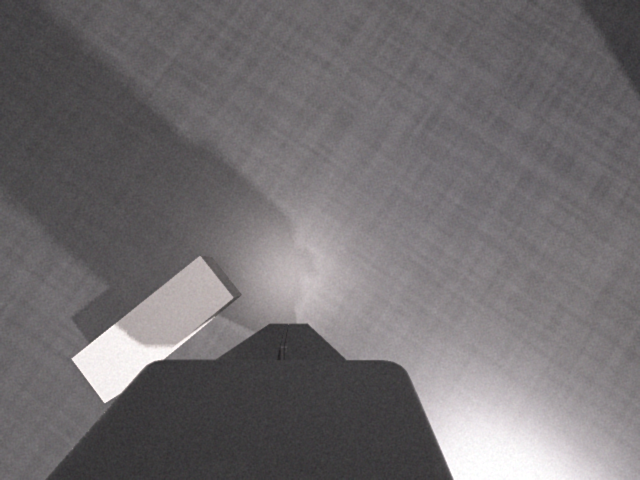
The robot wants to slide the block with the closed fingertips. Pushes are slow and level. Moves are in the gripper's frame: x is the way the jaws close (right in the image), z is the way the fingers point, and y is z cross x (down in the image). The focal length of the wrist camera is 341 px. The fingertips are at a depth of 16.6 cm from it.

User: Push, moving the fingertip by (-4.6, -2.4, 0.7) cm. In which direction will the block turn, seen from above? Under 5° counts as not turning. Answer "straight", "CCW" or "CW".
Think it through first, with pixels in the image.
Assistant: The push goes from (289, 336) to (196, 283).
In the image, it goes mostly left.
The center of mass is at (162, 324).
The push's line passes above the center of mass.
Pushing left, above the center of mass, turns it counterclockwise.
Answer: CCW

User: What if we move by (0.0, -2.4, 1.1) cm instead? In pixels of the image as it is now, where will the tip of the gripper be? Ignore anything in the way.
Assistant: (290, 282)

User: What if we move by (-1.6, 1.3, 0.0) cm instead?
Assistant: (256, 359)
